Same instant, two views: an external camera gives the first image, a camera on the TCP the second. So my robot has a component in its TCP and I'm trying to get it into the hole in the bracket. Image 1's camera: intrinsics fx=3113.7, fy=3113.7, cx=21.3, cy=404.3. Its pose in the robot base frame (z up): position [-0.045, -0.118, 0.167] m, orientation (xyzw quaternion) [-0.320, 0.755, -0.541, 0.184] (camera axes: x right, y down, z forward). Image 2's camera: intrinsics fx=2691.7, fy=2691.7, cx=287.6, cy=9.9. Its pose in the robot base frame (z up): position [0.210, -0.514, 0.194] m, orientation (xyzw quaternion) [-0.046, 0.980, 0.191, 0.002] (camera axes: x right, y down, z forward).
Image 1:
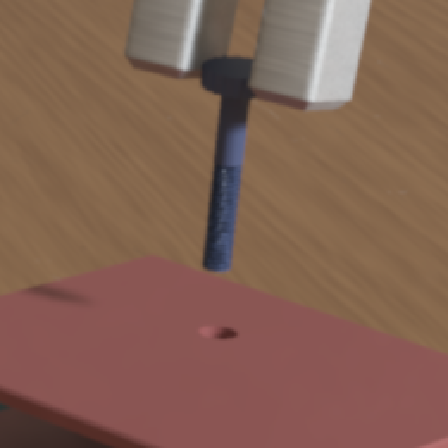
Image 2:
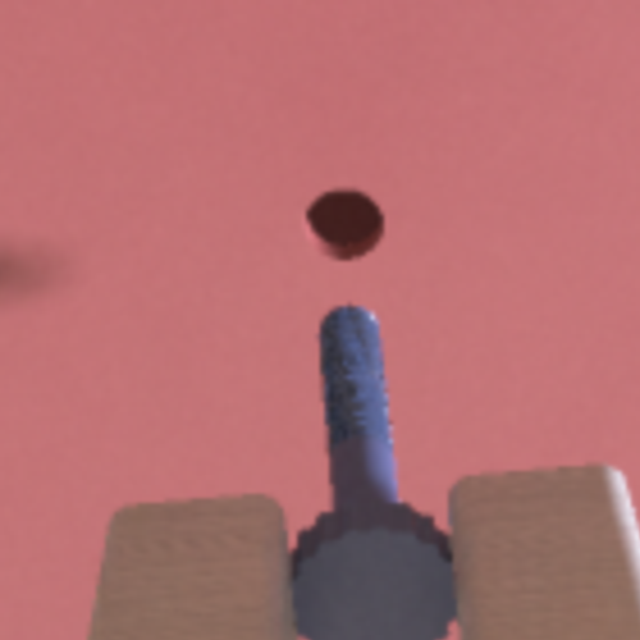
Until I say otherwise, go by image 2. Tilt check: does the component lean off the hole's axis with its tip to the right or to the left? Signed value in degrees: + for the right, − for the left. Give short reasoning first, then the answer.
Tip at [348, 330]
20 mm back along its center line: [366, 513]
If it were straight, that would be at [348, 499]
The difference has a component of 17.8 px to the right
At about 17.5 px/mm, that's 17.8 / 17.5 = 1.0 mm
Its tail end leans asin(1.0 / 20) = 3° that way, so its tip points to the left
Answer: -3
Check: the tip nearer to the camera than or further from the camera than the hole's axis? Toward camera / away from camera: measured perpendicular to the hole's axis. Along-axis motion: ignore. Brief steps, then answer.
Image 2: tip at [348, 330], hole at [344, 224]
Image 1: tip at [216, 267], hole at [218, 332]
Let g be the gap along the axis, d the offset away from image 2's camera, and s the offset to the right in image 2
s ≈ 0.3 mm
In image 2 it looks 6.7 mm out along the axis: 0.45 g + 0.89 d = 6.7
In image 1 it looks 8.7 mm out along the axis: 0.95 g - 0.27 d - 0.17 s = 8.7
Solving: g = 9.9 mm, d = 2.5 mm
Answer: further
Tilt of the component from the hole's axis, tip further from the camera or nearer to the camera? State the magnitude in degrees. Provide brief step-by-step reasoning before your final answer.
Tip at [348, 330]
20 mm back along its center line: [366, 513]
If it were straight, that would be at [348, 499]
The difference has a component of 14.1 px further from the camera
At about 15.01 px/mm, that's 14.1 / 15.01 = 0.9 mm
Its tail end leans asin(0.9 / 20) = 3° that way, so its tip points nearer to the camera
Answer: 3 deg nearer
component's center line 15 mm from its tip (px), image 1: [228, 161]
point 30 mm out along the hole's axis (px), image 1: [238, 118]
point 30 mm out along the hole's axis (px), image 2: [343, 461]
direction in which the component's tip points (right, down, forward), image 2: [-0.03, -0.42, 0.91]
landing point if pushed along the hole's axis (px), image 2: [348, 258]
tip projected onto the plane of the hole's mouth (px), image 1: [209, 337]
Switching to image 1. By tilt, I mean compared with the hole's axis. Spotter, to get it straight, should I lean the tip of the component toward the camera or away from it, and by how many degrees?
Toward the camera, 4°
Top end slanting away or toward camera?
toward
